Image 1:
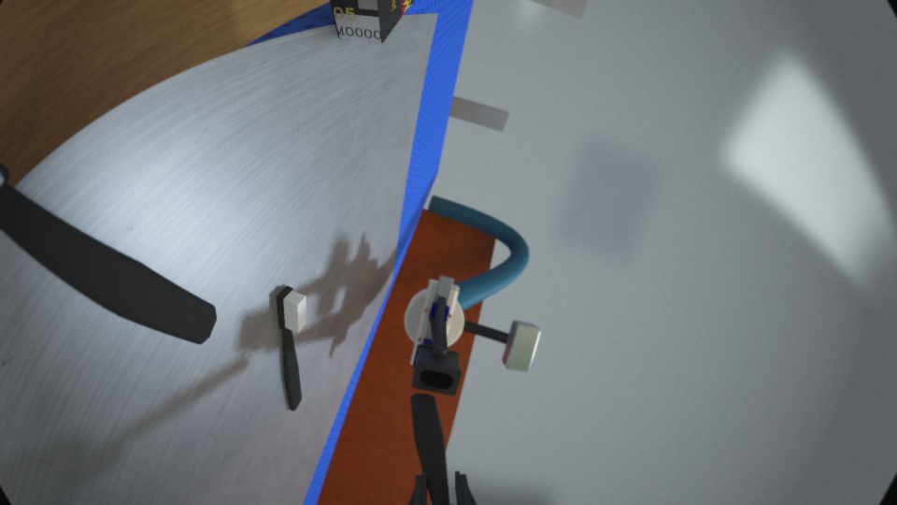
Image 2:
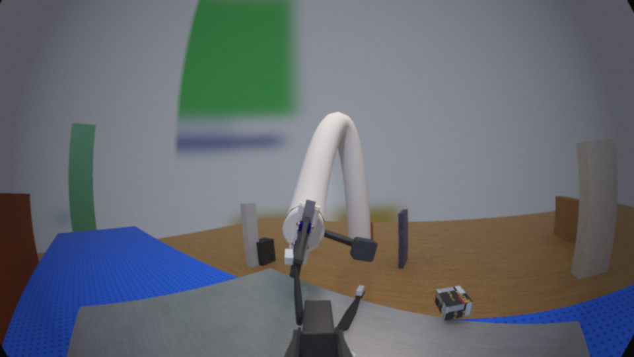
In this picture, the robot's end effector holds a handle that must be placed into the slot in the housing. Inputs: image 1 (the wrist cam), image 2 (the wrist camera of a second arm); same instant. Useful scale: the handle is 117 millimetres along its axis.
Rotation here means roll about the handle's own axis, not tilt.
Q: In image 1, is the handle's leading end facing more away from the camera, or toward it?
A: Away
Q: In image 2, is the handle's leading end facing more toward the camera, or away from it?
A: Toward
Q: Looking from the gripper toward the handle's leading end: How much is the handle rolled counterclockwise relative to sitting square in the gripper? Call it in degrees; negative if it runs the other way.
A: -9
